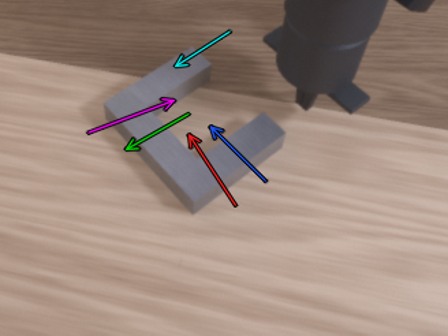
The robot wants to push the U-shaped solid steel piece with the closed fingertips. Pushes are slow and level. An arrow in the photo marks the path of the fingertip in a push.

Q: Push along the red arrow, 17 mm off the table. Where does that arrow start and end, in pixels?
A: From (235, 205) to (189, 135)

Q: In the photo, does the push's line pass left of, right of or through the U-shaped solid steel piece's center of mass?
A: Through it

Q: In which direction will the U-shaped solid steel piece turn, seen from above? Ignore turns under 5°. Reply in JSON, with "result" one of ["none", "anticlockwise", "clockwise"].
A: {"result": "none"}
